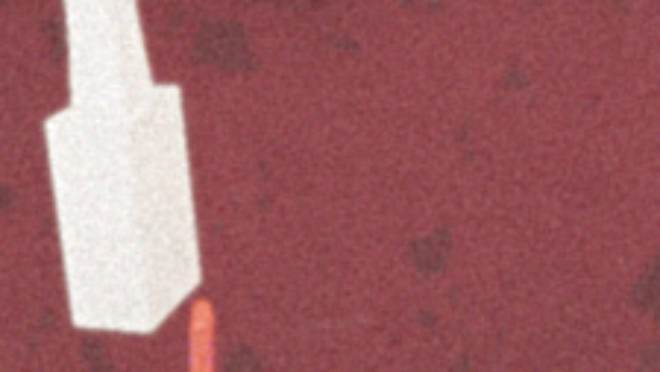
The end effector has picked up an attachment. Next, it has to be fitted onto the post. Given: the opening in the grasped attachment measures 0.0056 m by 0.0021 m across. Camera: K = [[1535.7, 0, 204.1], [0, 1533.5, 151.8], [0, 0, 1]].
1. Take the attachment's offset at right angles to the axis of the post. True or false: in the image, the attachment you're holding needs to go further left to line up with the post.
False

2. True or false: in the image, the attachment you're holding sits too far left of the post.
True

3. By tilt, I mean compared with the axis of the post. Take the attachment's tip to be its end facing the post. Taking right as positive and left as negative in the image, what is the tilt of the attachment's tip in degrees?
5.4°

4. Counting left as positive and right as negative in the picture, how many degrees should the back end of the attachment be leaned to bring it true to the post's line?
-5.4°

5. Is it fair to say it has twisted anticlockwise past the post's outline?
No
